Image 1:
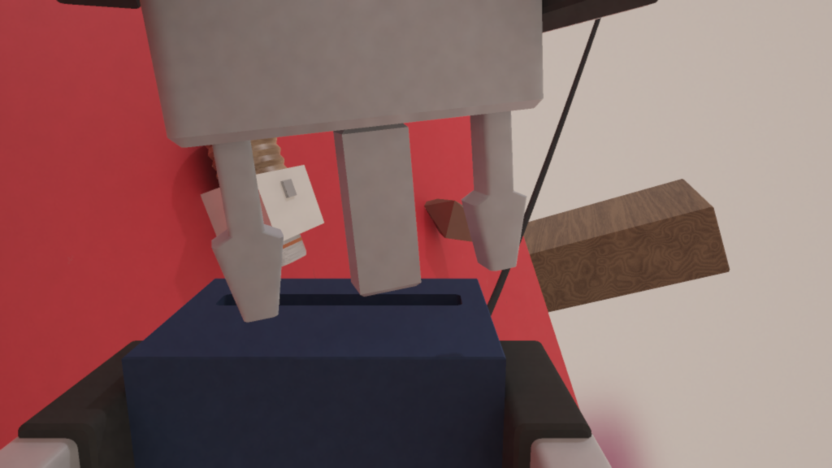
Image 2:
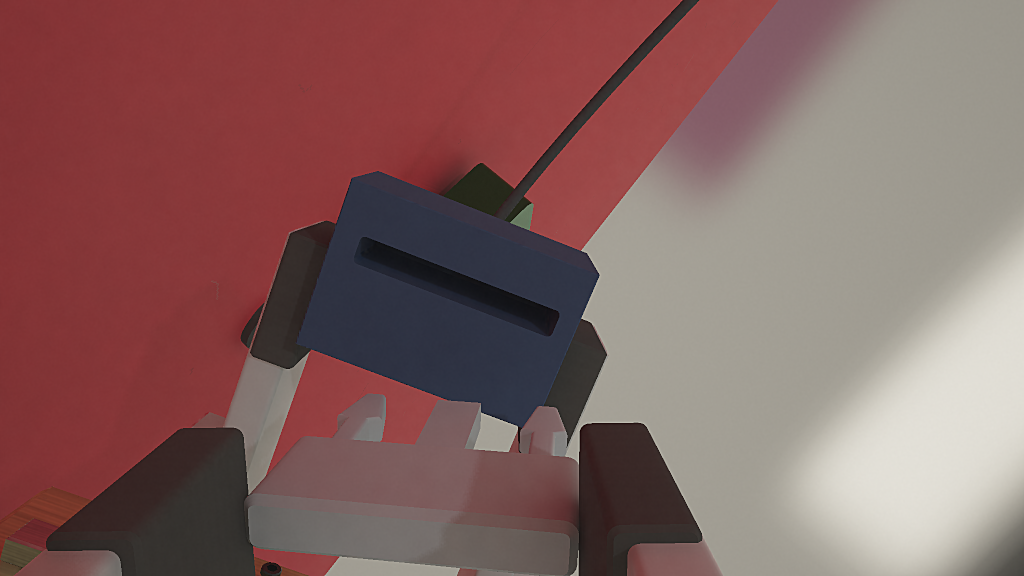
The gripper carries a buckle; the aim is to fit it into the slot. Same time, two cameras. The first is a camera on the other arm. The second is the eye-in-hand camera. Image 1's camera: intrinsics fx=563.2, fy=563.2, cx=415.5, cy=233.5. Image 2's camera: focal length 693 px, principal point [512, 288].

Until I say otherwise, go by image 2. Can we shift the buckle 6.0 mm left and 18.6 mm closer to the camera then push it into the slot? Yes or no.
No. Tilt the buckle's rear end 4.9° right and 2.7° closer to the camera, pivoting on its leading end. Turn it 19.5° clockwise, as seen from its rear end. Then make that move, and guide it straight in.
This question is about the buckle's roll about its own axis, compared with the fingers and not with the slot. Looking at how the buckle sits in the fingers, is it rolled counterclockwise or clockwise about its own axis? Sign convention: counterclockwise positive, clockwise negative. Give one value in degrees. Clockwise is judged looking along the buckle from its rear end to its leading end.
-2.6
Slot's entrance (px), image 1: [340, 299]
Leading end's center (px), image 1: [386, 286]
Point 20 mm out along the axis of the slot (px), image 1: [336, 166]
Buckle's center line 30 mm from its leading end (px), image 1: [358, 11]
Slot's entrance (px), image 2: [457, 287]
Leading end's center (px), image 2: [459, 412]
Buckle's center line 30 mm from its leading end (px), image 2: [417, 511]
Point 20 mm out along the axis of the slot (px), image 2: [445, 317]
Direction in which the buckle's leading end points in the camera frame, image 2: [0.10, -0.24, 0.97]
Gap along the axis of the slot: 8.0 mm
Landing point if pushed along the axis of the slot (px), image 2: [463, 395]
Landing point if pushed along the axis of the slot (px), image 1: [386, 350]
